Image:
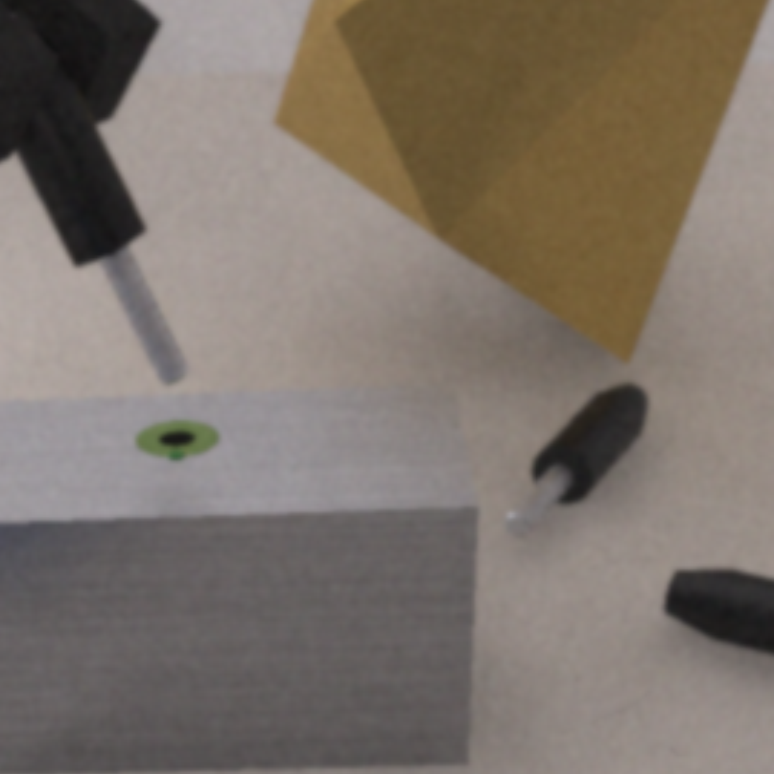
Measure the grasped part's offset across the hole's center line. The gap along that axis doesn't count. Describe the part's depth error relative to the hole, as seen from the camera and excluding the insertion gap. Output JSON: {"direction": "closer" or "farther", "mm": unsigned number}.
{"direction": "closer", "mm": 2}
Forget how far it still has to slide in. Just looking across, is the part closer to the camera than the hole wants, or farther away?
closer
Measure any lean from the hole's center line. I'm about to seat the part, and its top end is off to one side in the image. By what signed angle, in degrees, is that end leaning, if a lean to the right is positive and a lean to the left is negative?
-23°
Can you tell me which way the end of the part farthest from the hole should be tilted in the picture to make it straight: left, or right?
Right
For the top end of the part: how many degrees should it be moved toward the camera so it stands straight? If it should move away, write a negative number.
+10°
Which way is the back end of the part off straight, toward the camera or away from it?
Away from the camera, by 10°.
